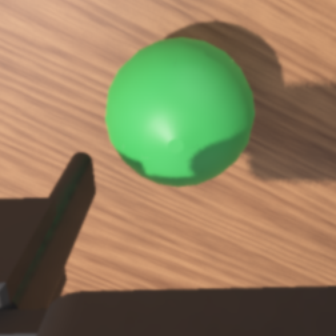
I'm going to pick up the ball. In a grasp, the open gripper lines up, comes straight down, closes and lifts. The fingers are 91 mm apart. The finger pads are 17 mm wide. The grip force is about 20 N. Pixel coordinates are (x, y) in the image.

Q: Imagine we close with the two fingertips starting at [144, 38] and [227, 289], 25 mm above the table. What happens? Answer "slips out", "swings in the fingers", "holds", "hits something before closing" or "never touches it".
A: holds
